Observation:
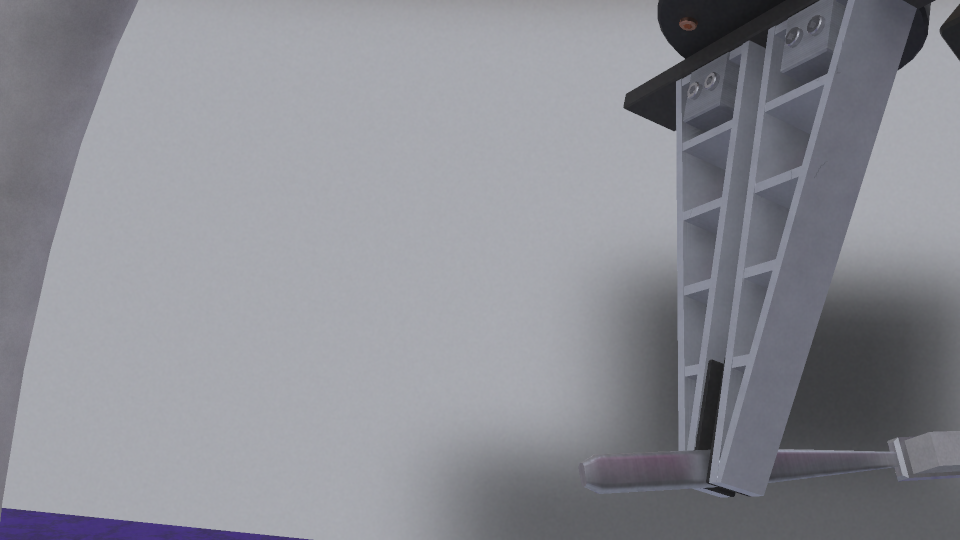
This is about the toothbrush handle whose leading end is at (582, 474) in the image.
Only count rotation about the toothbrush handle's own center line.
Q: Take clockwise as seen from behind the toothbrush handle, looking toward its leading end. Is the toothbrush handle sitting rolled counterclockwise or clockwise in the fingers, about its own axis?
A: clockwise

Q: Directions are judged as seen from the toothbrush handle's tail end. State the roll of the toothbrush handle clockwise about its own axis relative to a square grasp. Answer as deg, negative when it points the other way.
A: 11

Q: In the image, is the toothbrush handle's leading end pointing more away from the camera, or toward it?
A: toward

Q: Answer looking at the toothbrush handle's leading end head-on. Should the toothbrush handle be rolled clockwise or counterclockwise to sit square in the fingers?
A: clockwise

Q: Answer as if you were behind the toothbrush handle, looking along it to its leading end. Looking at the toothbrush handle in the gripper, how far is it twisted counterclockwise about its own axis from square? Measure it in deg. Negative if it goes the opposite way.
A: -11
